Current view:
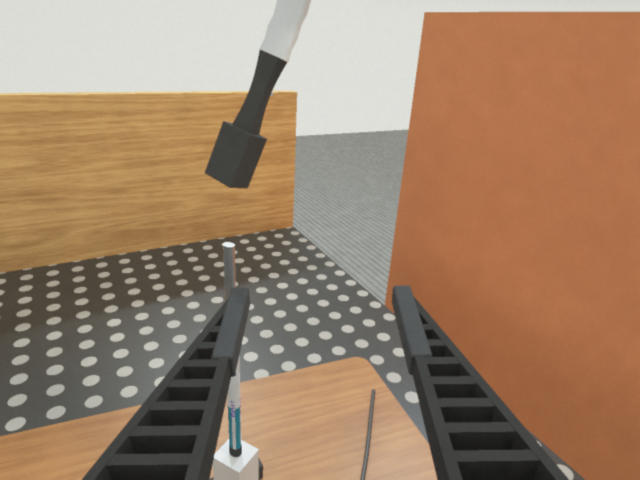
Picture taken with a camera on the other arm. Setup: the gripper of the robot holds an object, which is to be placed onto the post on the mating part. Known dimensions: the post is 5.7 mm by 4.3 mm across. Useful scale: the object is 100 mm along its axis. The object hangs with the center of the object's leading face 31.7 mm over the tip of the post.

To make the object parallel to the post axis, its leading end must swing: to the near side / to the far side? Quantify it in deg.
far side, 3 degrees
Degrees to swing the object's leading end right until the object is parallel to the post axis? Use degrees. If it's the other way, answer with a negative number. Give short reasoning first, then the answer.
Leading end at (226, 180)
50 mm back along its center line: (267, 71)
If it were straight, that would be at (222, 60)
The difference has a component of 45.4 px right
At about 2.48 px/mm, that's 45.4 / 2.48 = 18.3 mm
Its rear end leans asin(18.3 / 50) = 21° that way, so its leading end points left
Answer: 21
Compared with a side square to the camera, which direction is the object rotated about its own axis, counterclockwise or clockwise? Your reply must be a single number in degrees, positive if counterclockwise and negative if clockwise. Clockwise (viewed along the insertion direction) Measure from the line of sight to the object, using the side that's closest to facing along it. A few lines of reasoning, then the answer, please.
Across its leading end, its midline runs from (213, 173) to (239, 188)
Square to the camera, that would run from (209, 174) to (243, 187)
So it's rolled about 34° clockwise
Answer: -34
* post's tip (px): (228, 244)
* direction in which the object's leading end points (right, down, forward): [-0.40, 0.87, 0.28]
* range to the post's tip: 22.1 cm
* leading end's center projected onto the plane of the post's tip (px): (228, 244)
